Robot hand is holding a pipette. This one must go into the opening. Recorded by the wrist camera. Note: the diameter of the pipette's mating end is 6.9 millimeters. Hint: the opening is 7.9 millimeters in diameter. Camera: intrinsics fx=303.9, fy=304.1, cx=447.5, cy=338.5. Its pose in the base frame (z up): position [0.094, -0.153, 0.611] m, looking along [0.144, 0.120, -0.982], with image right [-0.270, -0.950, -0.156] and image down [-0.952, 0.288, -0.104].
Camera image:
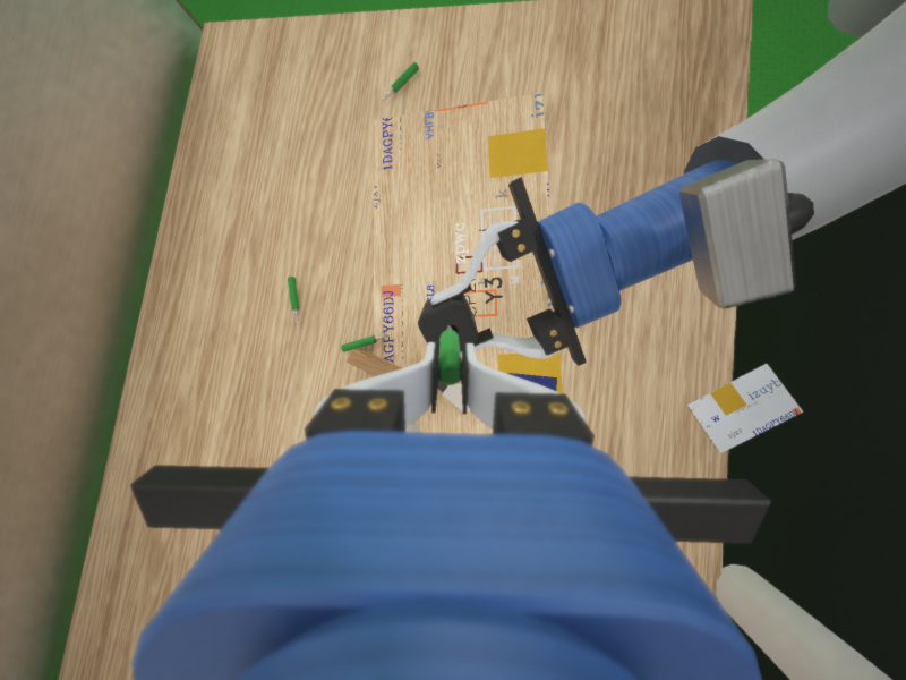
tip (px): [449, 326]
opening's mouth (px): [451, 331]
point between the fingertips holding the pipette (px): [450, 361]
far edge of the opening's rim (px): [451, 337]
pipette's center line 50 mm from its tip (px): [449, 360]
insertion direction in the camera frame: [0.02, -0.34, 0.94]
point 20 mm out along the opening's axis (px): [451, 343]
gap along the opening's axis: 3.4 mm
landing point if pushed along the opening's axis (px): [449, 324]
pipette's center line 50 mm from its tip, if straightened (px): [447, 361]

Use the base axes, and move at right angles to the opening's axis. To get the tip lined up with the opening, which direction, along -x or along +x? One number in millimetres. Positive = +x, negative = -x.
-4.0

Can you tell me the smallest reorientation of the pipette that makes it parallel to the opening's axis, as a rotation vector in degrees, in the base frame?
[-1, 0, -1]

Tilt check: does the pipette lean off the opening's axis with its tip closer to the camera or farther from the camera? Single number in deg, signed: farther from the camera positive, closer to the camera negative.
0.5

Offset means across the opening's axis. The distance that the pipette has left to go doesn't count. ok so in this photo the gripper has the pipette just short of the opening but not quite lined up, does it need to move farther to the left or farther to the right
farther to the right

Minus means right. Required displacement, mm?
-1.6 mm

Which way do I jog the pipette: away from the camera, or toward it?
away
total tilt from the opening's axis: 1.2°
